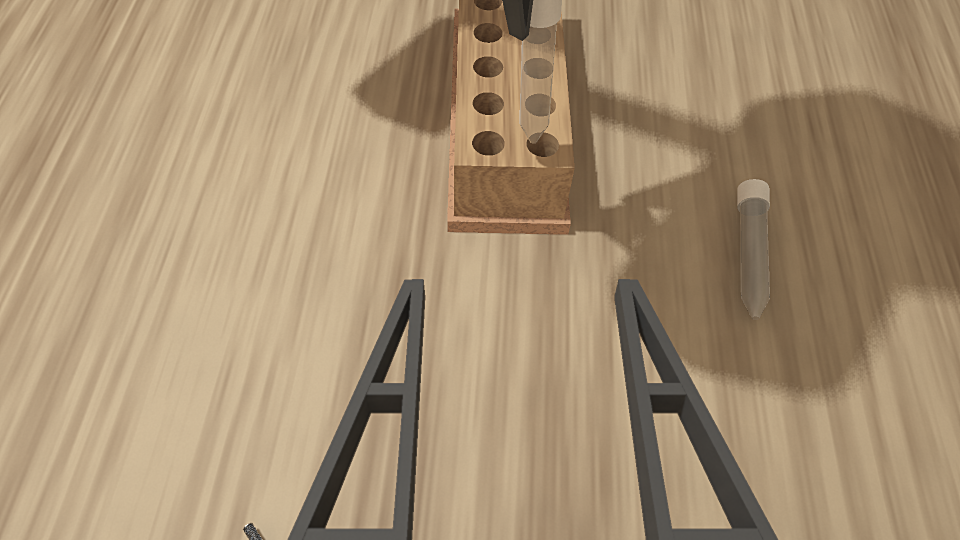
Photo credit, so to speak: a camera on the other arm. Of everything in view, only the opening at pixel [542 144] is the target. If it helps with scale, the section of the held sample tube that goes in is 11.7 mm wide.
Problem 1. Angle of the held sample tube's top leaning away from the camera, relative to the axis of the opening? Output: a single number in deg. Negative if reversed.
2
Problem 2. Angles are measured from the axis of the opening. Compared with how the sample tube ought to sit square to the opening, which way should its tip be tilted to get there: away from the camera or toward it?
Away from the camera
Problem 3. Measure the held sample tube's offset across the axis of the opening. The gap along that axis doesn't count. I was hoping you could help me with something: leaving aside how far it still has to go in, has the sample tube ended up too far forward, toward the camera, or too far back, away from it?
forward
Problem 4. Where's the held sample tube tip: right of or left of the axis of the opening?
Left
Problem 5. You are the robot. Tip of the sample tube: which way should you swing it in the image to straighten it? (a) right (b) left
b
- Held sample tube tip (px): (533, 141)
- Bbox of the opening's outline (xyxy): [526, 132, 558, 156]
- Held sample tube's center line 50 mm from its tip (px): (538, 38)
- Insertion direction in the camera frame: [-0.03, 0.54, 0.84]
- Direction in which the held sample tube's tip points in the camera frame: [0.02, 0.58, 0.82]
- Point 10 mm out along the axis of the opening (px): (545, 127)
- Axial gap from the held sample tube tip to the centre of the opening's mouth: 9.4 mm
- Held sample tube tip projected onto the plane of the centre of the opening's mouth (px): (531, 156)
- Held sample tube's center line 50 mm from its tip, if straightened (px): (546, 43)
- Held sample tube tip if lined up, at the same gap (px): (545, 128)
